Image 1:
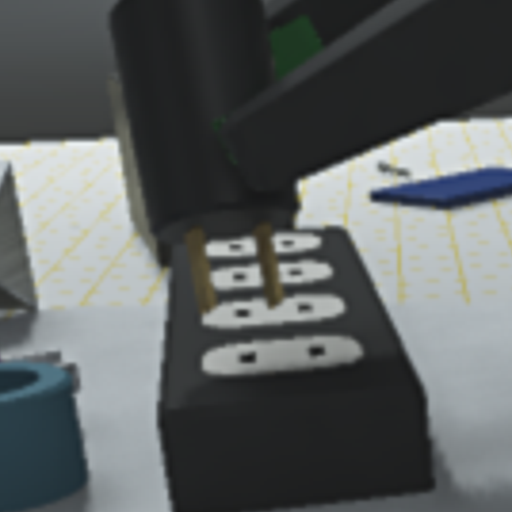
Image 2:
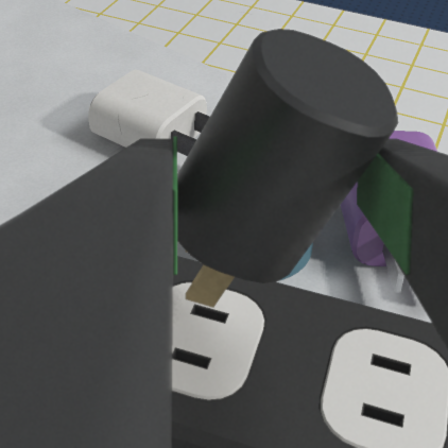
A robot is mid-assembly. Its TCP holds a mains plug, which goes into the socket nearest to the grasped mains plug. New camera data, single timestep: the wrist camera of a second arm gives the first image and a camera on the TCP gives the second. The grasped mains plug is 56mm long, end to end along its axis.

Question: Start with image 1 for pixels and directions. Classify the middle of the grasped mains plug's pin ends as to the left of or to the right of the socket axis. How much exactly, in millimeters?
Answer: 6.0 mm left
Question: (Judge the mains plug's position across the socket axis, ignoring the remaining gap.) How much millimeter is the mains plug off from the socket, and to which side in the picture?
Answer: 6.0 mm to the left
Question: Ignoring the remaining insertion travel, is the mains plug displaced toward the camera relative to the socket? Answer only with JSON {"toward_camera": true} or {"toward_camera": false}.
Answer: {"toward_camera": true}
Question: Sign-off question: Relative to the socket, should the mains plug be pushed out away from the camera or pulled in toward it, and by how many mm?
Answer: Out away from the camera, 2.8 mm
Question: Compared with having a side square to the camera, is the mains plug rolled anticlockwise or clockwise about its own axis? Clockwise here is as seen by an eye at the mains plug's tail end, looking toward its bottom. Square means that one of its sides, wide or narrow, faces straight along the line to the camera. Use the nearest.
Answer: Anticlockwise
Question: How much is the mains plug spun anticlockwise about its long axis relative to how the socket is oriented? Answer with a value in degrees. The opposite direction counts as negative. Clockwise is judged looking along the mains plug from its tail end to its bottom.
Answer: 19
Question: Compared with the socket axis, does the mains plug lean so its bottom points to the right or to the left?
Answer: Right
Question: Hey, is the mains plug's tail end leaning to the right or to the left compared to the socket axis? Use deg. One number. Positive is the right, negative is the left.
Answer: -3
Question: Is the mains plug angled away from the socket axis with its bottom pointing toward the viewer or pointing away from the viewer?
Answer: Toward
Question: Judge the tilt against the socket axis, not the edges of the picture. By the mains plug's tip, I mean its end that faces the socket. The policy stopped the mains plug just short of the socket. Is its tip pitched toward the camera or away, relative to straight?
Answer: Its tip is pitched toward the camera.
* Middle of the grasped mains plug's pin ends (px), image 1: (243, 309)
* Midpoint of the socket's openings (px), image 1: (282, 354)
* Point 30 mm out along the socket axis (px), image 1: (261, 192)
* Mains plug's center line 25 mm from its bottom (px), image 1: (217, 173)
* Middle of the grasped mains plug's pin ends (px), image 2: (198, 277)
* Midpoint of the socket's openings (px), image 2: (200, 335)
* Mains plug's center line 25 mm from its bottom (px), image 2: (250, 196)
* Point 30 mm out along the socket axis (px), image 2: (207, 224)
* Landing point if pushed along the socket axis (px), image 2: (196, 311)
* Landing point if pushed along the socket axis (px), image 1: (250, 361)
